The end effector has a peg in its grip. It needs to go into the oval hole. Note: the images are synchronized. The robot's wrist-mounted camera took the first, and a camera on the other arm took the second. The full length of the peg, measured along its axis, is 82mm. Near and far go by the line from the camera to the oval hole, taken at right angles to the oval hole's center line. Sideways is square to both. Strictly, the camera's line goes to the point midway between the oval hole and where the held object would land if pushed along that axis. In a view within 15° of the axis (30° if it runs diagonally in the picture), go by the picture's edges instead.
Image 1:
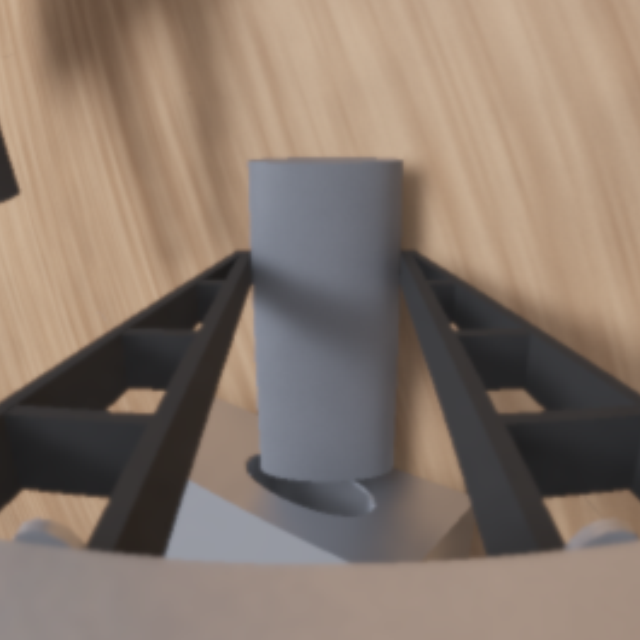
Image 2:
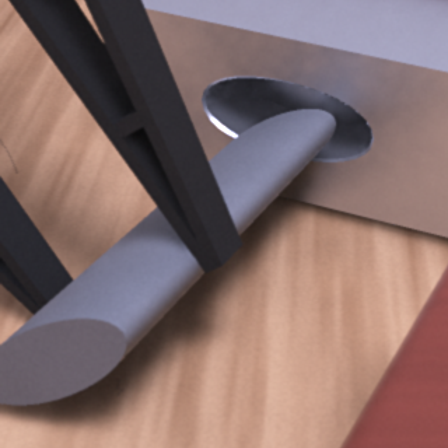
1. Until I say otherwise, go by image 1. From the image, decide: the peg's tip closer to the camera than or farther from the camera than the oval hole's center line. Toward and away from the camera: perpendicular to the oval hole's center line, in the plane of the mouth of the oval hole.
farther
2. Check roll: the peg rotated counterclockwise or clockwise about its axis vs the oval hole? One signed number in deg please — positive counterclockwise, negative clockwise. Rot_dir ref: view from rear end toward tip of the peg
37
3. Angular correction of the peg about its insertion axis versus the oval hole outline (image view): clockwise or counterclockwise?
clockwise
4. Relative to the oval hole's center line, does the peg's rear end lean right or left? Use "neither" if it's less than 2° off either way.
neither
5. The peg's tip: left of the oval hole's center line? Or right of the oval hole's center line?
right
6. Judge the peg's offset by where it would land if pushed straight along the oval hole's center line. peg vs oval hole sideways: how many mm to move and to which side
6 mm, left
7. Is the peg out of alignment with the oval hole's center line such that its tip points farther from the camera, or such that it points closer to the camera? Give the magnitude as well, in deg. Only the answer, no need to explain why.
0°
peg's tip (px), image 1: (327, 468)
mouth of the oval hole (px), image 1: (306, 482)
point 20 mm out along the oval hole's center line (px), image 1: (305, 418)
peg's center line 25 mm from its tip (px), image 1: (326, 386)
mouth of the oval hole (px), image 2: (285, 119)
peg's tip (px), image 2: (273, 147)
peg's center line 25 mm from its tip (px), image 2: (219, 199)
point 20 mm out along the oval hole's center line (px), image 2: (243, 158)
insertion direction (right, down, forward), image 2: [0.31, -0.44, 0.84]
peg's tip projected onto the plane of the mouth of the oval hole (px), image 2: (277, 143)
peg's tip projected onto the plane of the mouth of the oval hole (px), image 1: (327, 474)
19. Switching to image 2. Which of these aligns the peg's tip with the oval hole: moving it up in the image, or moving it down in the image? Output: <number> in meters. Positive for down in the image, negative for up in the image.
-0.003
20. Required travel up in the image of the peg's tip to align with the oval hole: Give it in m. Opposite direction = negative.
0.003
